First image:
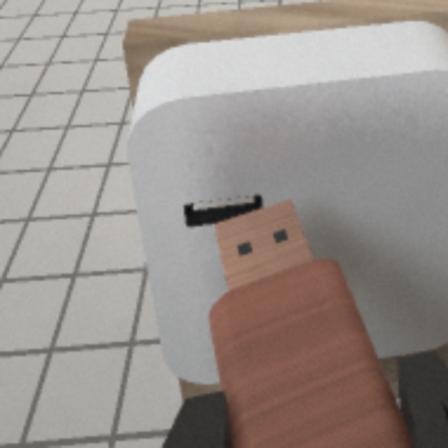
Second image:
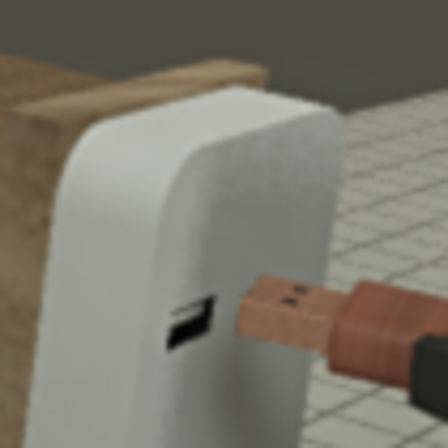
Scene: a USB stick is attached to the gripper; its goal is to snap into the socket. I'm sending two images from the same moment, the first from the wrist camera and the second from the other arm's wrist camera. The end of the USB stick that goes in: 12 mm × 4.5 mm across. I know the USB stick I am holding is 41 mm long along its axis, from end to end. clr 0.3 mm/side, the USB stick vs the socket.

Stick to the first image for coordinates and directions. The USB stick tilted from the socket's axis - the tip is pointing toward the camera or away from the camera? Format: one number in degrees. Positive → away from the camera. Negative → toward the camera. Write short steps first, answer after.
If it were straight, the USB stick would be seen about 49° from end-on
It's seen about 51° from end-on
Its tail end leans 51 - 49 = 2° away from the camera, so its tip points toward the camera
Final answer: -2
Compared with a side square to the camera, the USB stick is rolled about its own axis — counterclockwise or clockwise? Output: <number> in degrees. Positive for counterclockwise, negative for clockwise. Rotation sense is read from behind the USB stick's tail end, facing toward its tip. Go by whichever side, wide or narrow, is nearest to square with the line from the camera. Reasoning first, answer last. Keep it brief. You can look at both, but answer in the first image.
Across its tip, its midline runs from (215, 233) to (292, 207)
Square to the camera, that would run from (216, 236) to (291, 205)
So it's rolled about 6° clockwise
Final answer: -6
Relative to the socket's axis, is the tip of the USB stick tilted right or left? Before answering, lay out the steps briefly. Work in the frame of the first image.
Tip at (254, 220)
20 mm back along its center line: (294, 354)
If it were straight, that would be at (261, 360)
The difference has a component of 32.9 px right
At about 8.17 px/mm, that's 32.9 / 8.17 = 4.0 mm
Its tail end leans asin(4.0 / 20) = 12° that way, so its tip points left
Final answer: left
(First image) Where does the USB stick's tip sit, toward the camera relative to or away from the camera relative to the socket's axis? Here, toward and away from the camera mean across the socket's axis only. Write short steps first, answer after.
The first image: tip at (254, 220), socket at (224, 211)
The second image: tip at (248, 302), socket at (190, 322)
Let g be the gap along the axis, d the offset away from the first image's camera, and s the offset to the right in the first image
s ≈ 4.7 mm
In the first image it looks 1.6 mm out along the axis: 0.74 g + 0.67 d - 0.02 s = 1.6
In the second image it looks -4.2 mm across the axis (down is positive): 0.97 d - 0.24 s = -4.2
Solving: g = 5.2 mm, d = -3.2 mm
Final answer: toward
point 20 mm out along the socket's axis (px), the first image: (223, 339)
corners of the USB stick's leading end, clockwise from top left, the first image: (213, 223), (291, 197), (293, 218), (217, 244)
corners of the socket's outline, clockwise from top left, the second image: (170, 313), (215, 293), (210, 332), (165, 353)
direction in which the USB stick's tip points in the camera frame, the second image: [-0.96, -0.21, 0.17]
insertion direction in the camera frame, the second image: [-0.90, -0.22, 0.37]
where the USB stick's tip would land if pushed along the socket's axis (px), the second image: (211, 293)
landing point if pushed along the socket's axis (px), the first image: (253, 193)
